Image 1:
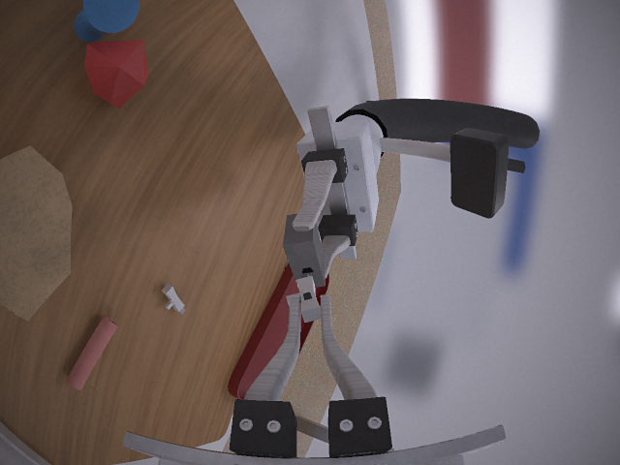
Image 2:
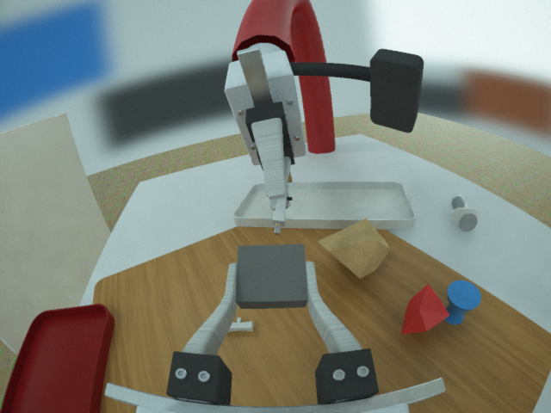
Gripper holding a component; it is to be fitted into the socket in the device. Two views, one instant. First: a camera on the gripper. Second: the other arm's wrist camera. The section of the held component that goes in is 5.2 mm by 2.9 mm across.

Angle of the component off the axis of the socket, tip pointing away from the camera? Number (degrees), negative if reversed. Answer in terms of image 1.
11
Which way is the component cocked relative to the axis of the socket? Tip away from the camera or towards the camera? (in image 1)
Away
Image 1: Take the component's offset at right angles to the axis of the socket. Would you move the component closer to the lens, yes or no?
No
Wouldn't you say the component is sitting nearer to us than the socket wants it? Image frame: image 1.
Yes
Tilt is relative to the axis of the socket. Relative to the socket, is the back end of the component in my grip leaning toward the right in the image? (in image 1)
Yes
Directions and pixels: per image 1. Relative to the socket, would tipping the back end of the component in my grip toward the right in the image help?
No
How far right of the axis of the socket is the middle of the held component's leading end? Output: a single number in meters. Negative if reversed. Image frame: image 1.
-0.0015
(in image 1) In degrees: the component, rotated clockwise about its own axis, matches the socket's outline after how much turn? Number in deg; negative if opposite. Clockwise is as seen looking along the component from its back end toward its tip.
0
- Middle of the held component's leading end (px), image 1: (304,276)
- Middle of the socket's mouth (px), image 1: (307,270)
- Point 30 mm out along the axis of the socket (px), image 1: (306,316)
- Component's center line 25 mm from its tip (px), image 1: (311,309)
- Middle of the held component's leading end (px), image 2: (277,234)
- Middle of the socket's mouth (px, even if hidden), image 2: (266,251)
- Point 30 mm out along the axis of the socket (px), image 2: (266,202)
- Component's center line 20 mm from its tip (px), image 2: (281,200)
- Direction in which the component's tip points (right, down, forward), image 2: [-0.13, 0.90, -0.42]
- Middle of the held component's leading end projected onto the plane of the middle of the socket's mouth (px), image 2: (277,250)
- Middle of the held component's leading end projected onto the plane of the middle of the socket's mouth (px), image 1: (304,262)
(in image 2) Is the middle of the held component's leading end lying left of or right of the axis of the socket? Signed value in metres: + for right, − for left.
0.0055
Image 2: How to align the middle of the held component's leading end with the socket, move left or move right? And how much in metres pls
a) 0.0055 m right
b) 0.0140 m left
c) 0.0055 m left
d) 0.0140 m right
c
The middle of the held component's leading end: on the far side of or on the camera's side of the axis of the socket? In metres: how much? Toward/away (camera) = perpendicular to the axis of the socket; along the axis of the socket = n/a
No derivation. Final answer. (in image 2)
0.0000 m
